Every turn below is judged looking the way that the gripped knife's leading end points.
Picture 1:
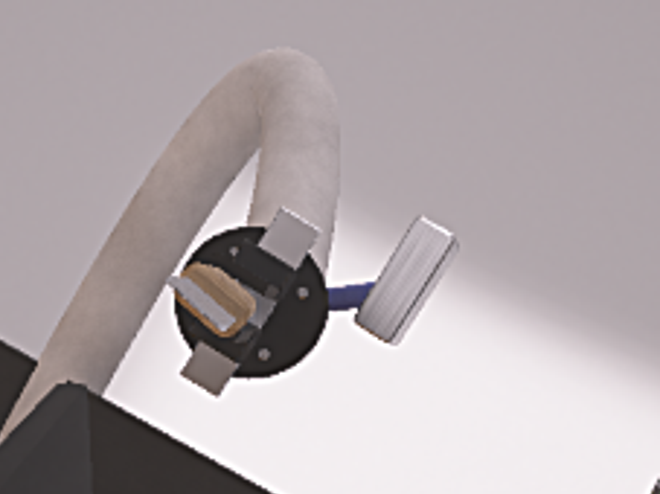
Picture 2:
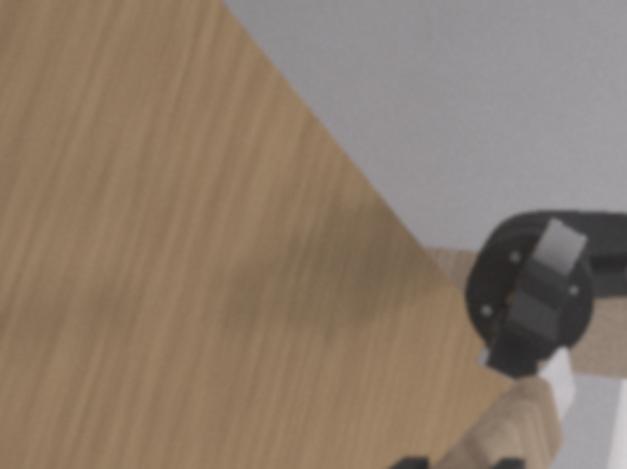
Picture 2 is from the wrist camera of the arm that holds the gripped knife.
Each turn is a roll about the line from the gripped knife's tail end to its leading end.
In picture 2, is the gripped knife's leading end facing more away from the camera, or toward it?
Away
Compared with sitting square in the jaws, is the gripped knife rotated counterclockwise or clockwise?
Counterclockwise
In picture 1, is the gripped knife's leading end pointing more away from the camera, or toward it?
Toward
